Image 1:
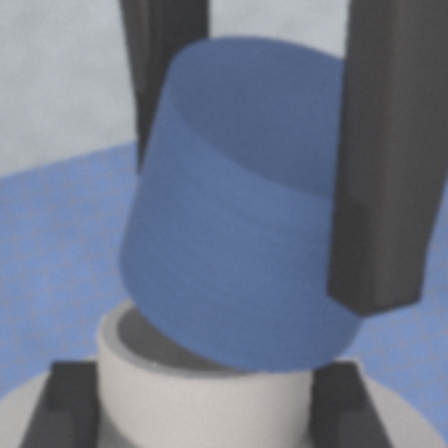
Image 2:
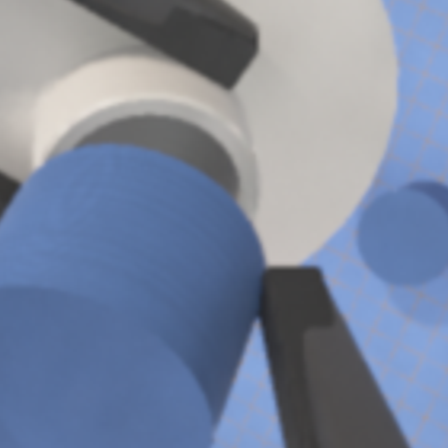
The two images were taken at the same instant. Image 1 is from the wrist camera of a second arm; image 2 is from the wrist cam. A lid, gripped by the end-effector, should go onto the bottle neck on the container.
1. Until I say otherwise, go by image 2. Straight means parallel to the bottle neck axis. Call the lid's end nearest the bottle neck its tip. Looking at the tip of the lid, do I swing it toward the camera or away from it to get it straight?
Away
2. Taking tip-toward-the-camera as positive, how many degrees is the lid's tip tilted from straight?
4.3 degrees
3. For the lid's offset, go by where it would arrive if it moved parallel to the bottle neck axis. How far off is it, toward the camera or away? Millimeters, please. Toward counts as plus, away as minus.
-5.0 mm
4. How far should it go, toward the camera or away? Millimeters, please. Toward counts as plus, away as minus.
+5.0 mm
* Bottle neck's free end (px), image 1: (205, 327)
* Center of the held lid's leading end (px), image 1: (241, 283)
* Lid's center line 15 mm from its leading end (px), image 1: (273, 201)
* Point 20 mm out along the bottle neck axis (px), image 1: (206, 199)
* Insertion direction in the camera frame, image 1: [0.00, 0.86, 0.52]
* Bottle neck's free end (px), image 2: (147, 197)
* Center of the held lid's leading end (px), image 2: (137, 254)
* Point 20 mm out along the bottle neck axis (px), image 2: (155, 280)
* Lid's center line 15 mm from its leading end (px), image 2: (103, 325)
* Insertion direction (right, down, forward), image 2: [-0.04, -0.59, 0.80]
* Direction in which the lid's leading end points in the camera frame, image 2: [0.31, -0.64, 0.70]
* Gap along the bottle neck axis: 6.7 mm
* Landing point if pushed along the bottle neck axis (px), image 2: (135, 228)
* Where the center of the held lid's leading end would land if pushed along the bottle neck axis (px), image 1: (239, 323)
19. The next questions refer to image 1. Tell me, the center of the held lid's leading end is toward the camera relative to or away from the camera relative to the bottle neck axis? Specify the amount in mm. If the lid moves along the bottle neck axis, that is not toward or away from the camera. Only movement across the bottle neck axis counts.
1.4 mm away
